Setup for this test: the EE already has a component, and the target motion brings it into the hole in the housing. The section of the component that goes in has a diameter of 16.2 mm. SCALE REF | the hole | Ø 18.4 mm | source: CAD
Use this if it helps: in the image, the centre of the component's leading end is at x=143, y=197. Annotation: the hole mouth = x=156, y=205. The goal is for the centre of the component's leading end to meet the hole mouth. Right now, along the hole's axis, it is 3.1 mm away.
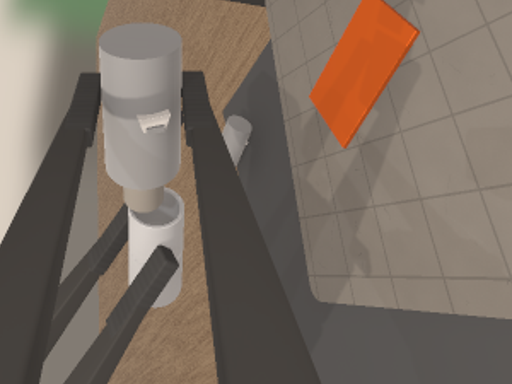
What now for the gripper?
Move the component 5.0 mm to the right and 1.1 mm nearer to the camera. Then guide it straight in.
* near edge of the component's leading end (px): x=143, y=212
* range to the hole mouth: 19.9 cm
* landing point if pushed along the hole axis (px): x=143, y=203
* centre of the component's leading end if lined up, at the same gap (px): x=156, y=199
